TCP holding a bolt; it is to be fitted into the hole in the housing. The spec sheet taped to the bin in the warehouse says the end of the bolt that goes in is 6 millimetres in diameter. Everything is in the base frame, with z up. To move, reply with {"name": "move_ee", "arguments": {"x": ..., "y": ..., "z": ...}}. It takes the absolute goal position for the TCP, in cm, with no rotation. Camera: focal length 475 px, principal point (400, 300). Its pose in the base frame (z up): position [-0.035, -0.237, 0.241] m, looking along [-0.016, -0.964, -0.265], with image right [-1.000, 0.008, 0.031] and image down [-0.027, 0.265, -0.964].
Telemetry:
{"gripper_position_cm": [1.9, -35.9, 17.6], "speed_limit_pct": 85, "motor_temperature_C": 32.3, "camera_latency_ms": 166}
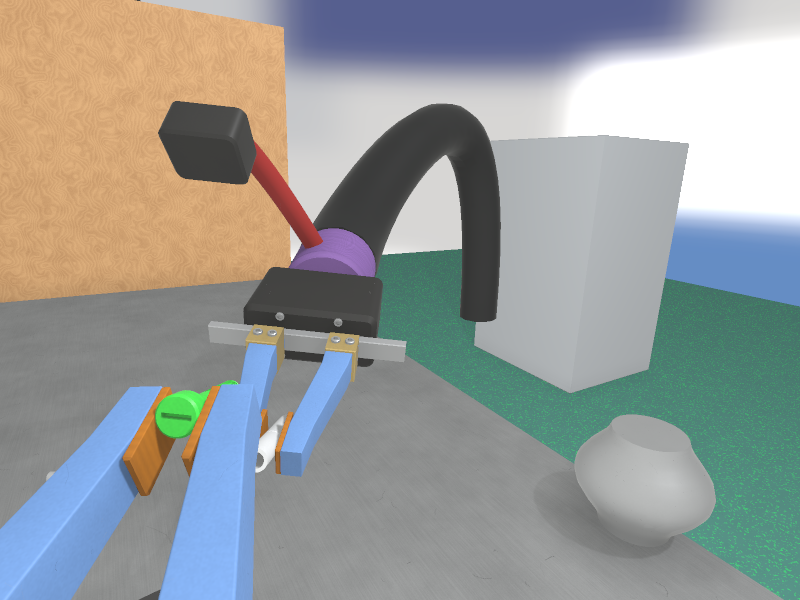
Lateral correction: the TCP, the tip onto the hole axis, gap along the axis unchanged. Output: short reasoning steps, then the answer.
Now at [1.9, -35.9, 17.6]
Move by [-0.1, 0.9, -3.2]
x: 1.9 - 0.1 = 1.8
y: -35.9 + 0.9 = -35.0
z: 17.6 - 3.2 = 14.4
So: {"name": "move_ee", "arguments": {"x": 1.8, "y": -35.0, "z": 14.4}}
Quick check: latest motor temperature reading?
32.3 C
